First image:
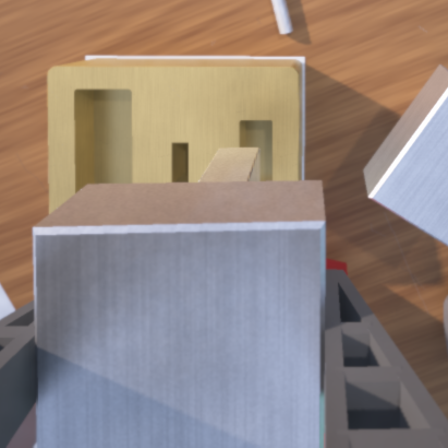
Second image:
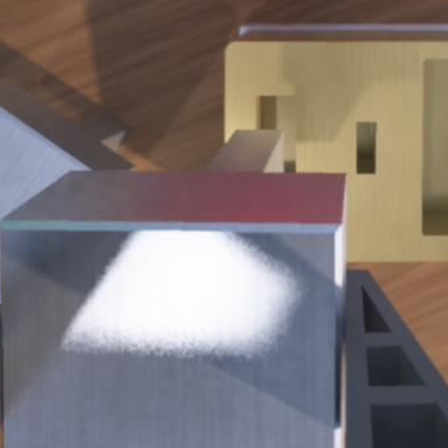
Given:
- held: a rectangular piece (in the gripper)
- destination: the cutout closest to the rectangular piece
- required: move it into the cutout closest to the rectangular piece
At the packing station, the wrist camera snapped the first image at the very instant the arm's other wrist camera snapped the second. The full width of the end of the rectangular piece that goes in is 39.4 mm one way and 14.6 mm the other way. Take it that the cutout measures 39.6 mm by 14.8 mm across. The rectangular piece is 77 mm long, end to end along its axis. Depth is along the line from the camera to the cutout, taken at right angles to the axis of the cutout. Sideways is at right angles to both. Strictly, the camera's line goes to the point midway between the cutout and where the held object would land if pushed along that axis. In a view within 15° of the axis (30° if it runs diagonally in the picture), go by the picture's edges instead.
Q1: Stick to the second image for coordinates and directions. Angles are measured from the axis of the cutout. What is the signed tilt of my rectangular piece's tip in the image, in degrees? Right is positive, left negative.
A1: 2°
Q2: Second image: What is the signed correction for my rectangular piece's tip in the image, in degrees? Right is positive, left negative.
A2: -2°
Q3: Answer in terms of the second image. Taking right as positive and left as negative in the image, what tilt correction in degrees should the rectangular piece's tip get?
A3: -2°
